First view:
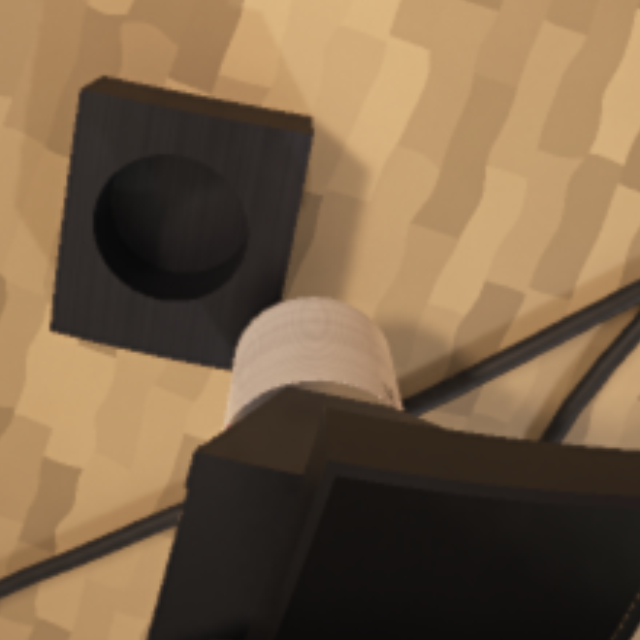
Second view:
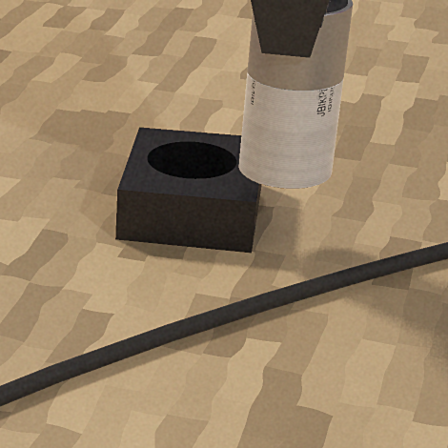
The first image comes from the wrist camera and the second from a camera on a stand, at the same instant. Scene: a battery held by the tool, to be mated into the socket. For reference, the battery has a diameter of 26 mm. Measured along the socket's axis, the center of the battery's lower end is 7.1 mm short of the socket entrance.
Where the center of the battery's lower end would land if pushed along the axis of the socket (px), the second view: (282, 192)
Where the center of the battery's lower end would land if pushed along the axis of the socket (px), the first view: (312, 346)
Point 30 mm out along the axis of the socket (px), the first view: (135, 298)
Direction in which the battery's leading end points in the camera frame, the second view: [0.01, 0.87, 0.49]
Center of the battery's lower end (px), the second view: (284, 169)
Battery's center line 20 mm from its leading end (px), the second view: (291, 104)
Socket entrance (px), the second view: (191, 159)
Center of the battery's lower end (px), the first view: (312, 365)
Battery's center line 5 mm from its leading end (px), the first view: (313, 379)
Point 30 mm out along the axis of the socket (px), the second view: (198, 65)
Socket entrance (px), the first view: (169, 230)

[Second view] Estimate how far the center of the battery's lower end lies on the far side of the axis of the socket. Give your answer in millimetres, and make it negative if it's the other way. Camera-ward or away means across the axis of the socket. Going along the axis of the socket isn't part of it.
-18

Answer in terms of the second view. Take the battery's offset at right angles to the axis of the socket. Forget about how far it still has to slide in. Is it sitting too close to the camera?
Yes
